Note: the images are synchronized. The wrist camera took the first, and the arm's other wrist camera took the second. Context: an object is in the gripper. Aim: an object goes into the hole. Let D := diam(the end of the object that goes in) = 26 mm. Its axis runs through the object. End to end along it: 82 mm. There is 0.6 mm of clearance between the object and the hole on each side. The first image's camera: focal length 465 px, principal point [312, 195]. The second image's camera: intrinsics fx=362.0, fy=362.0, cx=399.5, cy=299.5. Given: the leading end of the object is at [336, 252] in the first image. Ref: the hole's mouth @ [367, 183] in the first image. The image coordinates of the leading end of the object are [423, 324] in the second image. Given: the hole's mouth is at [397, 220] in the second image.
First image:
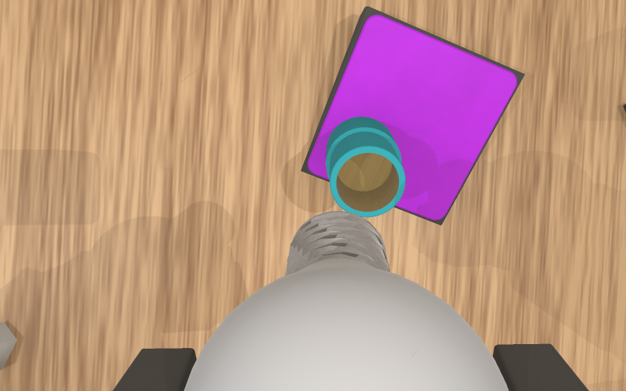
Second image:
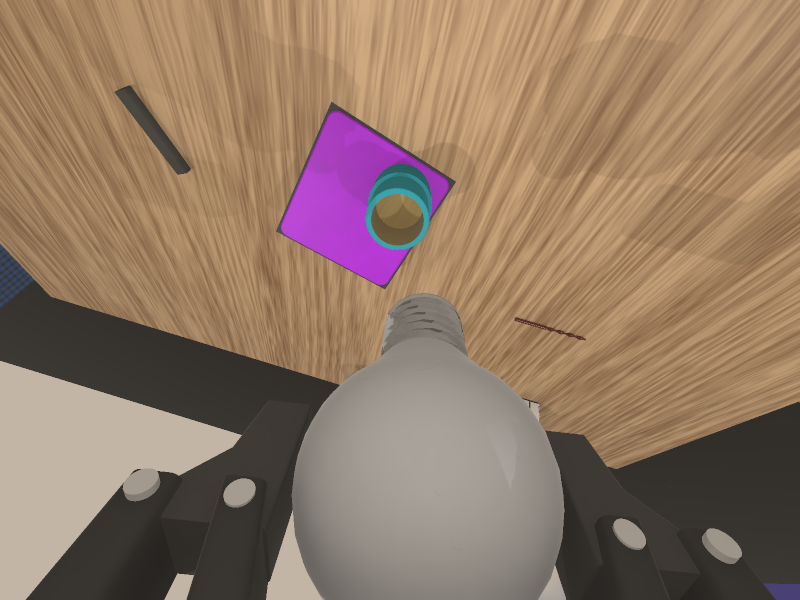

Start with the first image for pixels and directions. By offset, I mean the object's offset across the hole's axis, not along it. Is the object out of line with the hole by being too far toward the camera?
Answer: Yes

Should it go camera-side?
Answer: No.

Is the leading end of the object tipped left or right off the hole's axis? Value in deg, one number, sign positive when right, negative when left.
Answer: 0

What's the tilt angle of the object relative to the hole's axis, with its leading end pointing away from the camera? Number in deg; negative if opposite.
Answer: -1
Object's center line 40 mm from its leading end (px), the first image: [341, 354]
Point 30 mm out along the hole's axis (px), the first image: [373, 209]
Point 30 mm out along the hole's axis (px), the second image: [393, 242]
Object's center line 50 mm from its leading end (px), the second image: [424, 450]
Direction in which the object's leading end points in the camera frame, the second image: [0.05, -0.49, 0.87]
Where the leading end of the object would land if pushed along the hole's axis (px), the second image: [422, 239]
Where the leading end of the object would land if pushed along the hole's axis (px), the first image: [334, 165]

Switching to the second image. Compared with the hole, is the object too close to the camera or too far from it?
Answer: Too far

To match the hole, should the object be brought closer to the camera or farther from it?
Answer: Closer

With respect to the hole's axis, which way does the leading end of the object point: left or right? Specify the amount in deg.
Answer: 0°
